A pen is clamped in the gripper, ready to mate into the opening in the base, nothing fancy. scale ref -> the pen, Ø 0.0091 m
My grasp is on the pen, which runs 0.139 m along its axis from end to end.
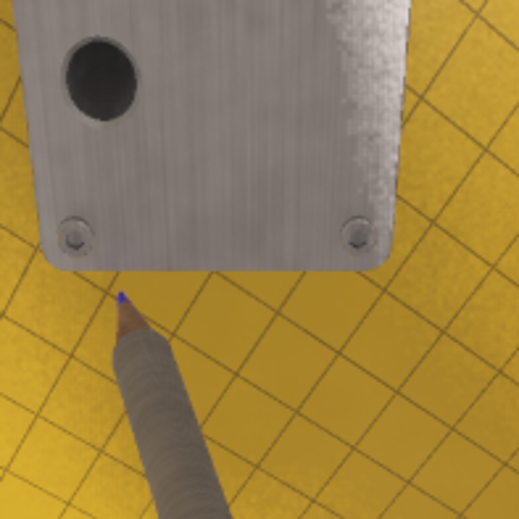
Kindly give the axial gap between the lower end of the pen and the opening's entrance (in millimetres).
2 mm
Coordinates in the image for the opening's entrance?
(101, 83)
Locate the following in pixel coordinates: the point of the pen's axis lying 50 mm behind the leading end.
(184, 484)
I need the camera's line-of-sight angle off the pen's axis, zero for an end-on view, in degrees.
29 degrees
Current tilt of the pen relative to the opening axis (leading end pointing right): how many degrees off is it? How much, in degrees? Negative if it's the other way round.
-12
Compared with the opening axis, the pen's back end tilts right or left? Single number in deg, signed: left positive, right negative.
-12
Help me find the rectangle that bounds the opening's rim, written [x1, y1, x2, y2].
[65, 43, 136, 122]
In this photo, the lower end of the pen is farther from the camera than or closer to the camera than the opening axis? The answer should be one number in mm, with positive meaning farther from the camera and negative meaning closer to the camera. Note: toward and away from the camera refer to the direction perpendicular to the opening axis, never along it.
27
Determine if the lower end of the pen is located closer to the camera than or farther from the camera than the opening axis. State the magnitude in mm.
Farther, 27 mm
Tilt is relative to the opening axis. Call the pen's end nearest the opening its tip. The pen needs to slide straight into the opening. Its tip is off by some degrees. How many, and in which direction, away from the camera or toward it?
2 degrees, toward the camera.
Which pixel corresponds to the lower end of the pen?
(120, 294)
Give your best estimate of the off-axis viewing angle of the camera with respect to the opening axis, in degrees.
17 degrees
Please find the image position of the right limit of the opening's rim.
(136, 92)
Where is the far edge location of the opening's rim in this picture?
(96, 121)
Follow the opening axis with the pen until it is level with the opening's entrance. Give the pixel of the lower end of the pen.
(121, 289)
